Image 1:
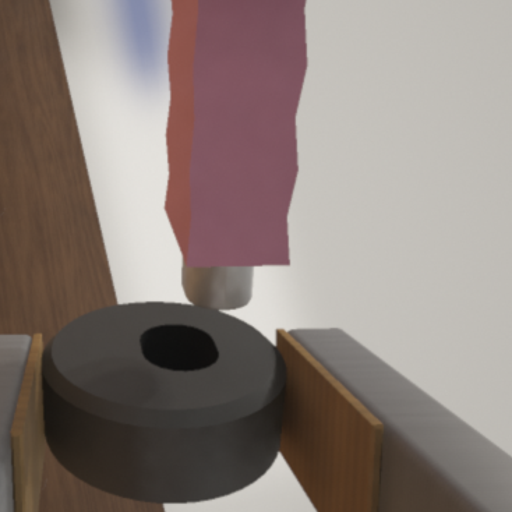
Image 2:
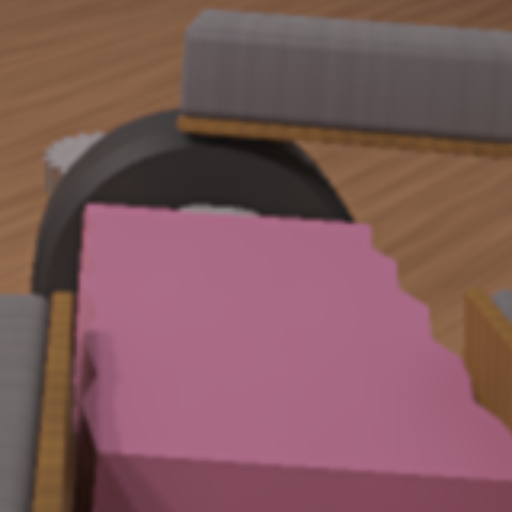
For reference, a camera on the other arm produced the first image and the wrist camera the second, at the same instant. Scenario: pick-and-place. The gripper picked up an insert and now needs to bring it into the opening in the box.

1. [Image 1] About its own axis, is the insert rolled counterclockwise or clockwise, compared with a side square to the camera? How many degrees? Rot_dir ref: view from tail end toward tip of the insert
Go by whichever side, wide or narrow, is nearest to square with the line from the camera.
11° counterclockwise
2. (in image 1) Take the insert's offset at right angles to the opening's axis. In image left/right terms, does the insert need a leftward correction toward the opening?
Yes
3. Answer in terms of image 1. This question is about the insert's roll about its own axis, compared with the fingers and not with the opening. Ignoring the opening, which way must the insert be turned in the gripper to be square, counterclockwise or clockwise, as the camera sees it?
It must be turned counterclockwise in the gripper.
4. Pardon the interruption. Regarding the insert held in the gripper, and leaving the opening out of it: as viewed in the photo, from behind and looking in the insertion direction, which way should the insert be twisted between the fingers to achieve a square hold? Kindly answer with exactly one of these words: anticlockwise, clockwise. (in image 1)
anticlockwise
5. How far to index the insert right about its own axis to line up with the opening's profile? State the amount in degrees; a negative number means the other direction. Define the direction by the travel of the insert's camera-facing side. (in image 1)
1
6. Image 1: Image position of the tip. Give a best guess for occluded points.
(215, 292)
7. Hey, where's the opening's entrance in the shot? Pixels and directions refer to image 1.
(178, 346)
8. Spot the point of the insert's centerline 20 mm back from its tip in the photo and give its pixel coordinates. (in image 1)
(220, 183)
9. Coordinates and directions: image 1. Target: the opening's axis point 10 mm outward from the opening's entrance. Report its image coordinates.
(179, 296)
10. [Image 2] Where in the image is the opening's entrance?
(202, 276)
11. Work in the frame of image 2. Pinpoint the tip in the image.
(214, 253)
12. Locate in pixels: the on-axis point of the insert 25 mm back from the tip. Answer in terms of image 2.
(234, 321)
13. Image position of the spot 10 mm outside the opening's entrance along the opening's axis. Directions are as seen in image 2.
(208, 301)
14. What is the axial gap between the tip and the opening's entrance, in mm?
10.7
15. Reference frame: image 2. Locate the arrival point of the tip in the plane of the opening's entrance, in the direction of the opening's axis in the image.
(208, 229)
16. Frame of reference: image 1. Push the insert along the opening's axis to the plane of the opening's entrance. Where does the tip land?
(212, 346)
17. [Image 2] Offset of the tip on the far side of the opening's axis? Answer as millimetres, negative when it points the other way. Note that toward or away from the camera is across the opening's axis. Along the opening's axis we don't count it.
-5.9
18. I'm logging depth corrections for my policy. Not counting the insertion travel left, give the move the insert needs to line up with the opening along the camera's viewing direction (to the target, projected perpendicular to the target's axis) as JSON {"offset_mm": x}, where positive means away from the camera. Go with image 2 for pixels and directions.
{"offset_mm": 5.9}
